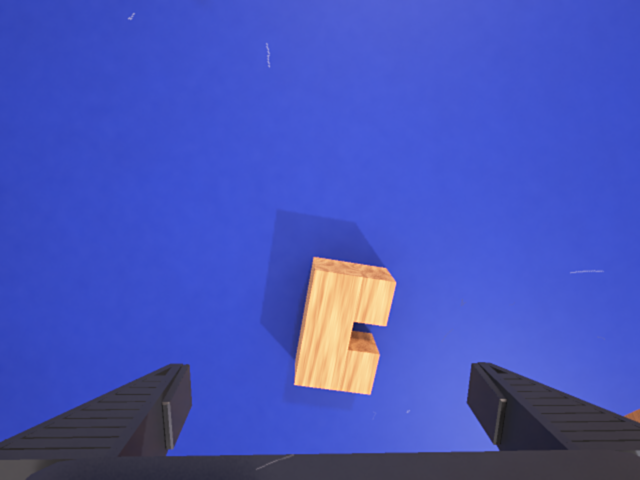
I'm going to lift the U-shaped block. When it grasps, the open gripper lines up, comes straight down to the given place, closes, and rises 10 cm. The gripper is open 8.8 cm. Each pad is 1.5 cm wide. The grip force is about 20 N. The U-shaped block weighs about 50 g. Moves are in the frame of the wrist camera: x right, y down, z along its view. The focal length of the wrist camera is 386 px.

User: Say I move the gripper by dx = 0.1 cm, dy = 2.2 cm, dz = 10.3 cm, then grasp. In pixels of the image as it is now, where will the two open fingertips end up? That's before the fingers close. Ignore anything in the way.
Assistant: [253, 356] and [403, 355]

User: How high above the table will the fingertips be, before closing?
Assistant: 3.1 cm

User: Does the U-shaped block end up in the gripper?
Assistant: No.
